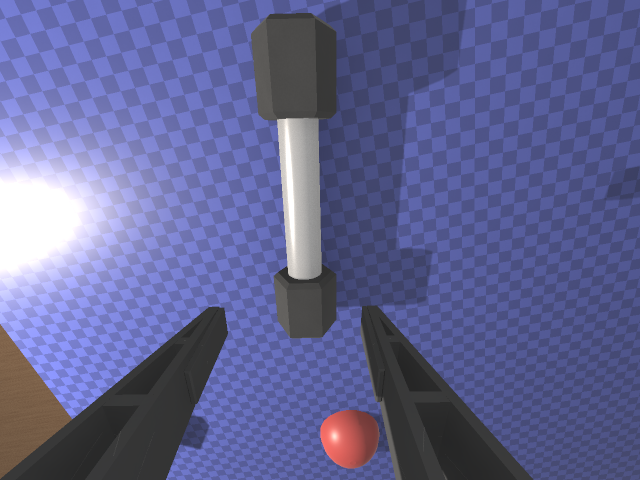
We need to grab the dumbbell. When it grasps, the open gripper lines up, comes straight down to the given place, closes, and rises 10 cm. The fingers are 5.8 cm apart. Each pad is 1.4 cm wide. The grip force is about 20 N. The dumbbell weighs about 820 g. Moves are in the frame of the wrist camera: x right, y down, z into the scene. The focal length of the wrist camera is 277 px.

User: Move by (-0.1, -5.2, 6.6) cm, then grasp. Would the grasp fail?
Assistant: No.

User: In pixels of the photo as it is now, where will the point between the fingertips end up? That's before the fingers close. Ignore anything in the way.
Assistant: (302, 213)

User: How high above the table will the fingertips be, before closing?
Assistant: 1.7 cm
